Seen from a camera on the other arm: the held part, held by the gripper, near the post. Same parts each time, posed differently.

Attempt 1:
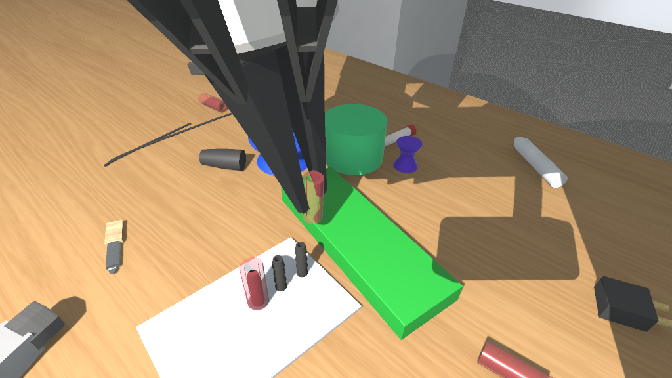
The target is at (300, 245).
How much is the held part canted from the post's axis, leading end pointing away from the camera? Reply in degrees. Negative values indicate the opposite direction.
+2

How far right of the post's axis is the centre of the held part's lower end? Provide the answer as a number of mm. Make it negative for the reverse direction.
+9.0

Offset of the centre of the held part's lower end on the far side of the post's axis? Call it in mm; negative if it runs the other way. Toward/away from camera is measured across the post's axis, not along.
+24.9

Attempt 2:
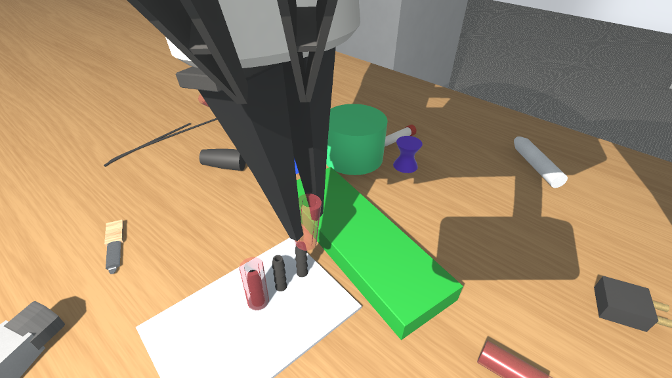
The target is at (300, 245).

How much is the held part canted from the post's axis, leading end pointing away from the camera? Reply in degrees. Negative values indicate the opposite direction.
+3

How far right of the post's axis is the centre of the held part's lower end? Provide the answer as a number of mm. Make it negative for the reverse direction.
+3.4

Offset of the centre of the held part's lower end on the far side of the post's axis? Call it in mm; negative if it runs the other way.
-2.7

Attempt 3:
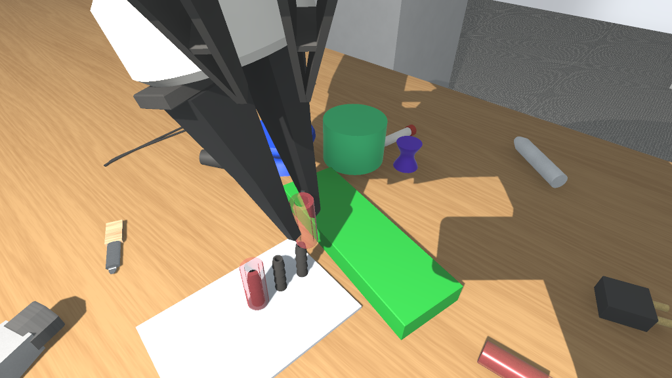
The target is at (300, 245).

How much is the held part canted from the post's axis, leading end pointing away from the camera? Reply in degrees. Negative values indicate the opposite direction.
+5

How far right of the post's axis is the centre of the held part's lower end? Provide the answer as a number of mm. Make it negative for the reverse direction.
+4.4

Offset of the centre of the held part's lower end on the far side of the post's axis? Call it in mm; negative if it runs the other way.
-3.0

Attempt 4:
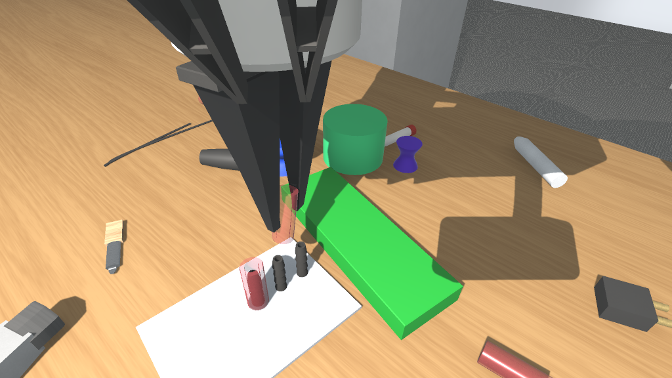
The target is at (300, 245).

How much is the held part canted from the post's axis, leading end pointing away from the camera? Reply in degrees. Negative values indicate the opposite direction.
-9

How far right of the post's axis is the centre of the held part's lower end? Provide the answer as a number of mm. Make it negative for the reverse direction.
-10.9

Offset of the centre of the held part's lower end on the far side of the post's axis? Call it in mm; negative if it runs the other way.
+4.5
